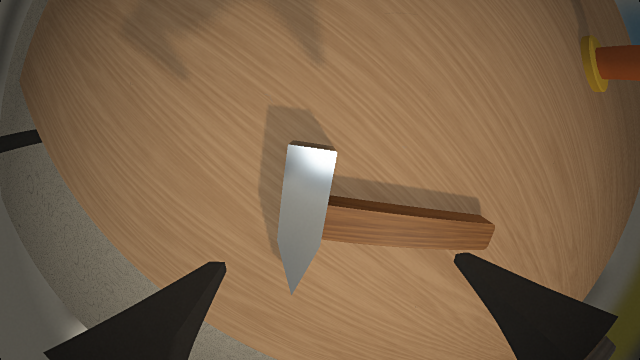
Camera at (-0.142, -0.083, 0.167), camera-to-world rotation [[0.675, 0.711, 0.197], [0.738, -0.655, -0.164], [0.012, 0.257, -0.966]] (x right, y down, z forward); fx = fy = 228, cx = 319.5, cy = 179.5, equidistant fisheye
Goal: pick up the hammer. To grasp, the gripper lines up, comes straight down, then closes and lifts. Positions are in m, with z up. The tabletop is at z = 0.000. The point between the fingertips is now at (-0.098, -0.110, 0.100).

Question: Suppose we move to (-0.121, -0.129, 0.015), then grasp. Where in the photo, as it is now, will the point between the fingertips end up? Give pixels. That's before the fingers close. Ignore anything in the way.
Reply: (289, 188)

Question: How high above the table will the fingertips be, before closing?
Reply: 0.015 m

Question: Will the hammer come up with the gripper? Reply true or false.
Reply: true

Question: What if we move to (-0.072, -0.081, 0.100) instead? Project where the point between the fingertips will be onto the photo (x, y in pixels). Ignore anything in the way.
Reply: (442, 258)

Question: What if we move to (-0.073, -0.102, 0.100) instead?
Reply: (399, 290)

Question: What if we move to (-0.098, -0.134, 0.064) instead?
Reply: (304, 252)

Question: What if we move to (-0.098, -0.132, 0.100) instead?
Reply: (303, 298)
